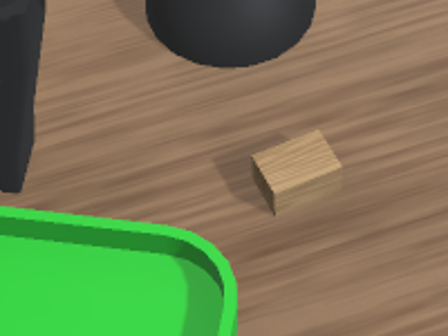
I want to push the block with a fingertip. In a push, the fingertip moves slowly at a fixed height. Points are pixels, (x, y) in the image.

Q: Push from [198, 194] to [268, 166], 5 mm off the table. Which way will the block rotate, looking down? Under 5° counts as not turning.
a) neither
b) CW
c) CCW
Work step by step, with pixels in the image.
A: In the image, it goes mostly right.
The center of mass is at [297, 172].
The push's line passes above the center of mass.
Pushing right, above the center of mass, turns it clockwise.
Answer: b
